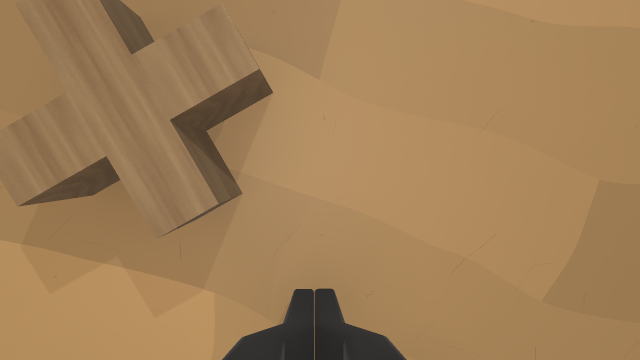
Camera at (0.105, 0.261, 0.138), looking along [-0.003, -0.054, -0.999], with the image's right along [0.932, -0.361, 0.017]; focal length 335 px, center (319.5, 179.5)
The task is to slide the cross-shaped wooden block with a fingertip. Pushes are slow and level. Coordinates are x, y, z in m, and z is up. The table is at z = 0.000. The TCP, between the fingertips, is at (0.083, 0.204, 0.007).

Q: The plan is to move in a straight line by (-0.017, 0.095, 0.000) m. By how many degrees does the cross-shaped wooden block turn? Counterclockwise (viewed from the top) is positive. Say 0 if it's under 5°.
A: 18
